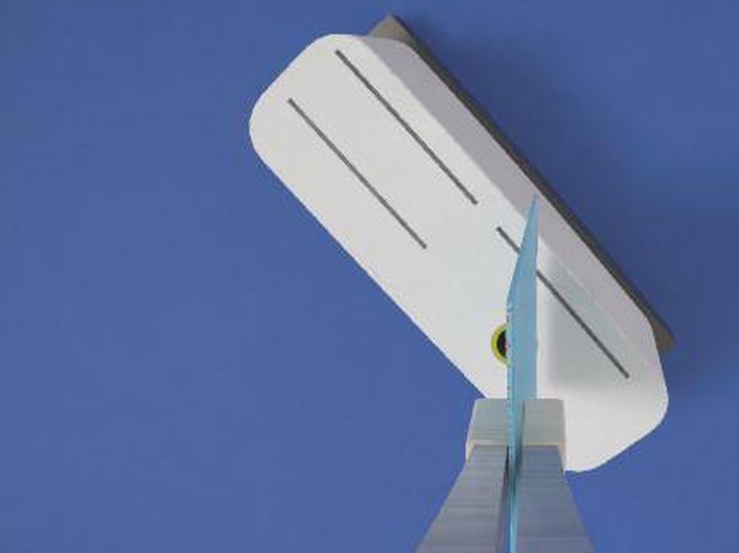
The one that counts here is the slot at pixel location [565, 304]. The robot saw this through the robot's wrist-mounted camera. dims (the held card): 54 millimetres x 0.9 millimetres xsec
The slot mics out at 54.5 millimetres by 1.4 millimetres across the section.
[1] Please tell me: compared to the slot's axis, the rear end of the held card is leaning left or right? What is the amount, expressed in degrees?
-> 1° right
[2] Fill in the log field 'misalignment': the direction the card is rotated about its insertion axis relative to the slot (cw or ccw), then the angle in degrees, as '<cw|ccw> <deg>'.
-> cw 41
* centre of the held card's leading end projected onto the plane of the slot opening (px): (536, 292)
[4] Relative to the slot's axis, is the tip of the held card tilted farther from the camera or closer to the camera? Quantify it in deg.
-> 1° farther
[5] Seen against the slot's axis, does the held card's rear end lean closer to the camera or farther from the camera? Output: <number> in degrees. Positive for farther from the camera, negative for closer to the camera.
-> -1
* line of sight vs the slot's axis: 19°
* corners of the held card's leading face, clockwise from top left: (534, 200), (537, 200), (537, 388), (533, 388)
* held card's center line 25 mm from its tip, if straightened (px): (528, 333)
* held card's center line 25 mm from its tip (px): (531, 332)
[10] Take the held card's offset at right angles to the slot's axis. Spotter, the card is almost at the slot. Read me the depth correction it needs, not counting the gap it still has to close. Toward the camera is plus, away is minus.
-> -2.2 mm
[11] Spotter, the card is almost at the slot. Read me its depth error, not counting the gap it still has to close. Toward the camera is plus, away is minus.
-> +2.2 mm
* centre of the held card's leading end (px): (535, 298)
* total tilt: 1°
